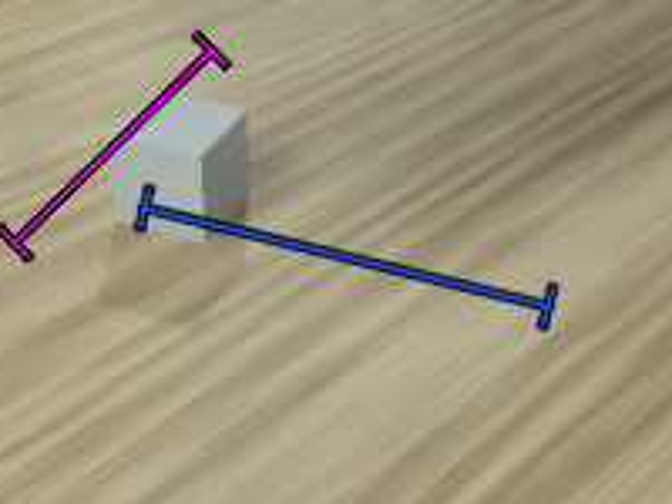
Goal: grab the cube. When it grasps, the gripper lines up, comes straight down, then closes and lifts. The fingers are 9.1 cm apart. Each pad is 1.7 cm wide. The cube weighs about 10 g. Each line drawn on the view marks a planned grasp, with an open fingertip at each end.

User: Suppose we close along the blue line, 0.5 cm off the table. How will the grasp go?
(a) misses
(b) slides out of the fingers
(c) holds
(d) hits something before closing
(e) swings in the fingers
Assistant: d
